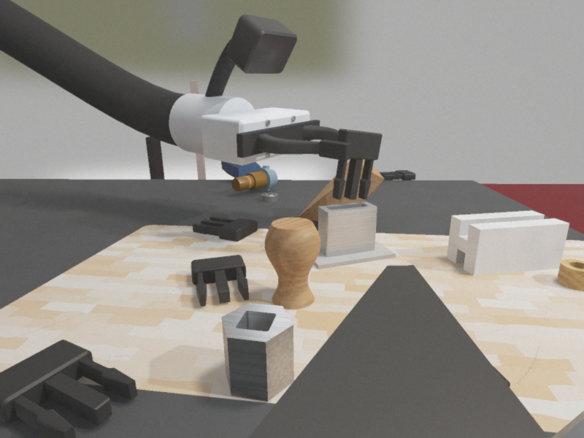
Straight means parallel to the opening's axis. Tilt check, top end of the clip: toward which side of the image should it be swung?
Left

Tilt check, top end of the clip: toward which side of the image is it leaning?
Right

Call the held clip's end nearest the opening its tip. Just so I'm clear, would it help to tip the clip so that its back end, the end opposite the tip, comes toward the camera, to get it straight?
Yes

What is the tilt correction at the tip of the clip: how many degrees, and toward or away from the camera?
2° away from the camera

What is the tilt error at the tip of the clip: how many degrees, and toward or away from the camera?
2° toward the camera

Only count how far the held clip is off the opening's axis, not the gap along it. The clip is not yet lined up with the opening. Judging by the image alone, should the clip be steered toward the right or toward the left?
Toward the left

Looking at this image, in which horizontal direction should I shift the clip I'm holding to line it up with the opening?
To the left.

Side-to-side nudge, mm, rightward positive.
-1.5 mm
